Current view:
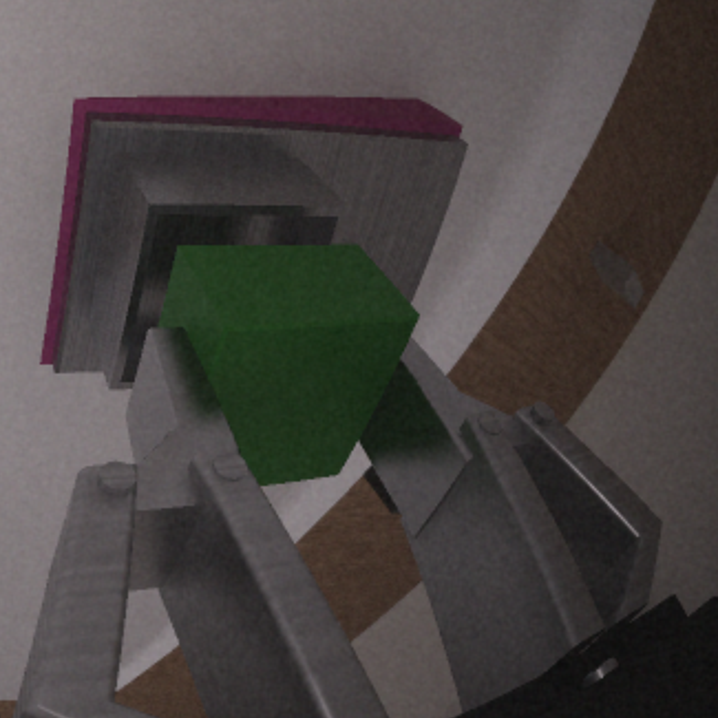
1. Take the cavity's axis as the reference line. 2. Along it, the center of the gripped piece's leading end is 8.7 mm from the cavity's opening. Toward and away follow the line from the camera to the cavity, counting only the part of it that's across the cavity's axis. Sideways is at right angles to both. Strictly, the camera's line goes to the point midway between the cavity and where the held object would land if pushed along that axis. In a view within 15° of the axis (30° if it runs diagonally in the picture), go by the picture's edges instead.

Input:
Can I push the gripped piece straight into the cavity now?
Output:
Yes. It's lined up and straight, so guide it straight in.
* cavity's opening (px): (230, 303)
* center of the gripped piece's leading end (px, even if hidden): (245, 329)
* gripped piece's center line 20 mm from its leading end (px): (286, 401)
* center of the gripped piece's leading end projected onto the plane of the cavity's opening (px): (229, 303)
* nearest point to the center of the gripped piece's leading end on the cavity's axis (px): (246, 329)
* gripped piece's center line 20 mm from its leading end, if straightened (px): (286, 401)
